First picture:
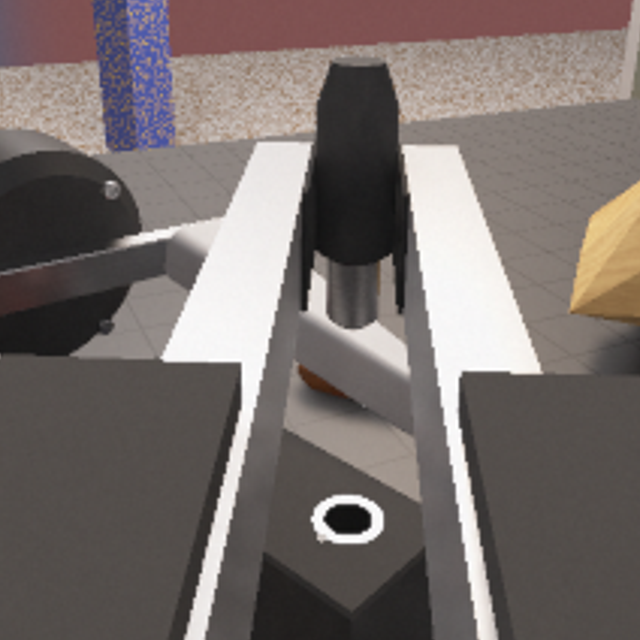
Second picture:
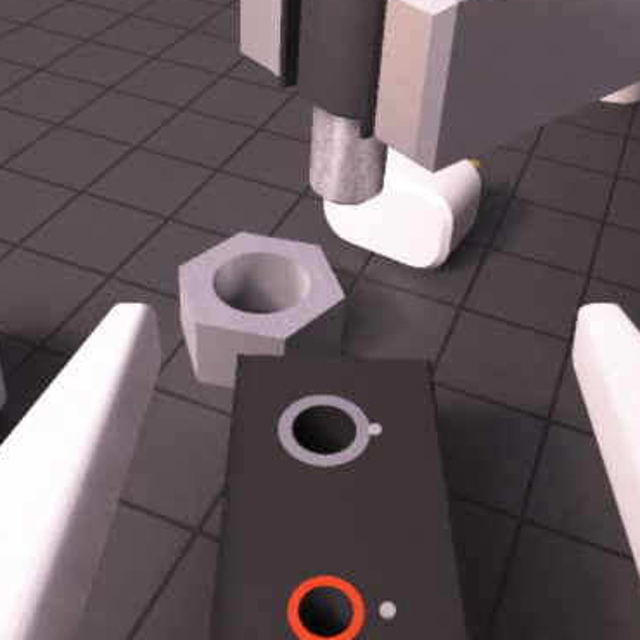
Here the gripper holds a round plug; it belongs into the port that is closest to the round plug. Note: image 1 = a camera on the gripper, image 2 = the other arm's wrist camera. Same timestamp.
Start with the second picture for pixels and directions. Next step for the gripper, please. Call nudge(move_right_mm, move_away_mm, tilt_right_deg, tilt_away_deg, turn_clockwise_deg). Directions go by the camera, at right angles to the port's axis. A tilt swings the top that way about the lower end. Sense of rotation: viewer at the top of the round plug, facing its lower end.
nudge(-0.2, 0.2, 0, 0, 0)
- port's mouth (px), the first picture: (348, 518)
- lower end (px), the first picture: (352, 321)
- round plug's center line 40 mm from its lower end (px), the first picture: (358, 94)
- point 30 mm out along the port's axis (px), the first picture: (352, 387)
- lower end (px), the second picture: (346, 191)
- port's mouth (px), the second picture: (324, 429)
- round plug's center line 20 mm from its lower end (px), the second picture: (359, 40)
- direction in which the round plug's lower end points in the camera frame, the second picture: [-0.09, 0.81, 0.58]
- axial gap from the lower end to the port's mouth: 43.5 mm
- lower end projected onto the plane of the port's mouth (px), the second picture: (325, 430)
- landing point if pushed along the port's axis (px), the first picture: (346, 518)
